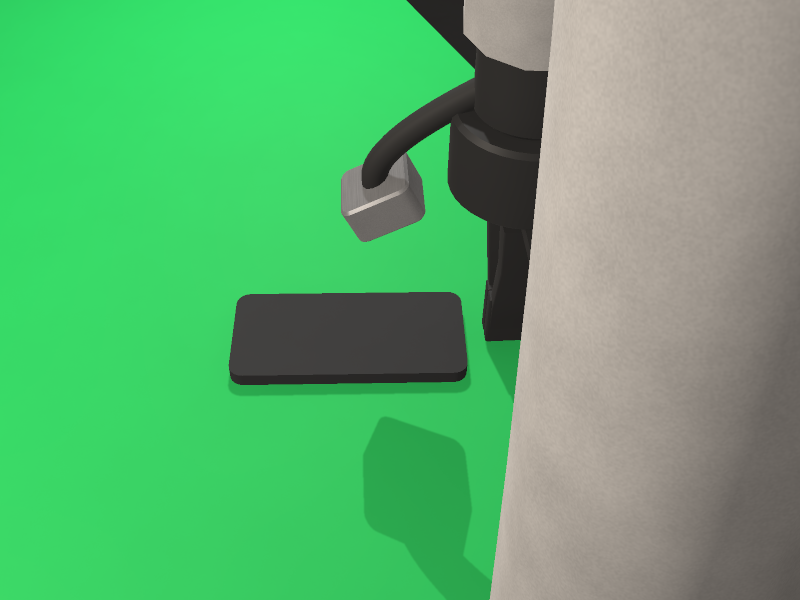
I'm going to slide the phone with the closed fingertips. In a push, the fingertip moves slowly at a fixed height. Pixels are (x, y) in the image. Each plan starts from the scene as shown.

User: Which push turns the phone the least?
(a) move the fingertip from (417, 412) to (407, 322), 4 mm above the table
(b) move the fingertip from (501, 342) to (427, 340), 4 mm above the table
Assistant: (b)

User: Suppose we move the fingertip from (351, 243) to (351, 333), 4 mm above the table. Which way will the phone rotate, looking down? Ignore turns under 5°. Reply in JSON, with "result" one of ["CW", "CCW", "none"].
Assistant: {"result": "none"}

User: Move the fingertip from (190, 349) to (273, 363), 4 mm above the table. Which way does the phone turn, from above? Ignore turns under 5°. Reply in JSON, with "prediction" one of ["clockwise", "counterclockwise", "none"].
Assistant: {"prediction": "counterclockwise"}

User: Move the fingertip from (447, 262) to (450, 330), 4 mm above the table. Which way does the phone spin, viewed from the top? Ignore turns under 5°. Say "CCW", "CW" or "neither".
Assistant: CW

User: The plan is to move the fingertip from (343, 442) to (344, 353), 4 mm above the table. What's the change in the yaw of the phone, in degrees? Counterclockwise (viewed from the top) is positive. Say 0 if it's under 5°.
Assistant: 0

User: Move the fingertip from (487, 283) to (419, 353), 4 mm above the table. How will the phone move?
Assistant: It slides, and turns clockwise by about 25° (seen from above).
